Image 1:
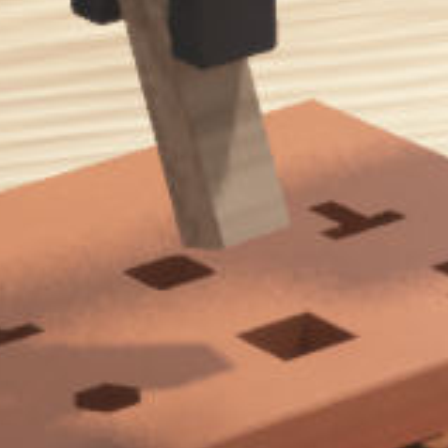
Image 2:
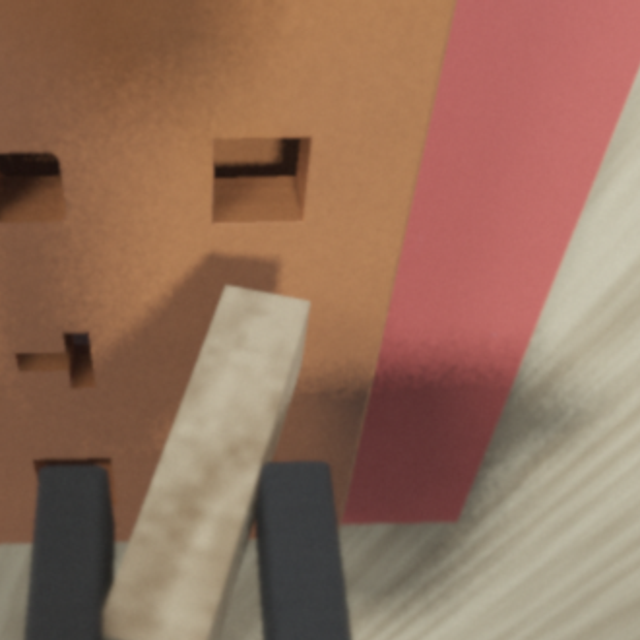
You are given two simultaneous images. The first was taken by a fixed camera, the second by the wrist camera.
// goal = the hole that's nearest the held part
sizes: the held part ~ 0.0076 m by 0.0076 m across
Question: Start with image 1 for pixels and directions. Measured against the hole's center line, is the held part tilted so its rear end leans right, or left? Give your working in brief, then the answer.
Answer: Leading end at (236, 237)
10 mm back along its center line: (210, 135)
If it were straight, that would be at (230, 138)
The difference has a component of 20.1 px left
At about 10.6 px/mm, that's 20.1 / 10.6 = 1.9 mm
Its rear end leans asin(1.9 / 10) = 11° that way, so its leading end points right
Answer: left
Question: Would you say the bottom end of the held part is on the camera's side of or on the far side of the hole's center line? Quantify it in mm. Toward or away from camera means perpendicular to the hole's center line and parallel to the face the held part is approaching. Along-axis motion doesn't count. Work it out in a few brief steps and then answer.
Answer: Image 1: leading end at (236, 237), hole at (296, 335)
Image 2: leading end at (264, 325), hole at (260, 182)
Let g be the gap along the axis, d the offset away from image 1's camera, and s the offset to the right in image 1
s ≈ -5.1 mm
In image 1 it looks 9.7 mm out along the axis: 0.92 g + 0.39 d = 9.7
In image 2 it looks 12.0 mm out along the axis: 0.57 g - 0.55 d - 0.61 s = 12.0
Solving: g = 12.1 mm, d = -3.6 mm
Answer: 3.6 mm to the camera's side
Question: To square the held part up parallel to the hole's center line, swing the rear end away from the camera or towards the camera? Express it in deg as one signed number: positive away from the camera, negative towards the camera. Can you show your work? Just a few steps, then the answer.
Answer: If it were straight, the held part would be seen about 68° from end-on
It's seen about 81° from end-on
Its rear end leans 81 - 68 = 13° away from the camera, so its leading end points towards the camera
Answer: -13
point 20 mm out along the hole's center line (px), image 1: (285, 142)
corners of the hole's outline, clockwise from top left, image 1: (233, 334), (306, 310), (359, 336), (285, 361)
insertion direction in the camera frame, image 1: [0.05, 0.94, 0.34]
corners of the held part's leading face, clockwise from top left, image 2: (225, 285), (310, 301), (301, 363), (223, 347)
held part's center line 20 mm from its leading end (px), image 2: (207, 498)
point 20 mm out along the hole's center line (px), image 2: (274, 335)
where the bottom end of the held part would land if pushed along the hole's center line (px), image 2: (257, 239)
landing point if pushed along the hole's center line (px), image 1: (244, 353)
